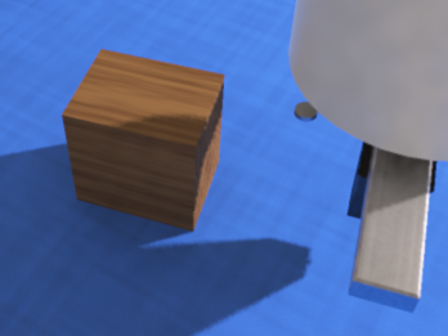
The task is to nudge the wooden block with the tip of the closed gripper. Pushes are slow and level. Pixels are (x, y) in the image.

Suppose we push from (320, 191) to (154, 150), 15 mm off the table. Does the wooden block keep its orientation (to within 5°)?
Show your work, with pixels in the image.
In the image, it goes mostly left.
The center of mass is at (147, 140). Projected to the push's height, it's at (147, 148).
The push's line passes through the center of mass.
Pushing left, through the center of mass, slides it with almost no turn.
Answer: Yes.
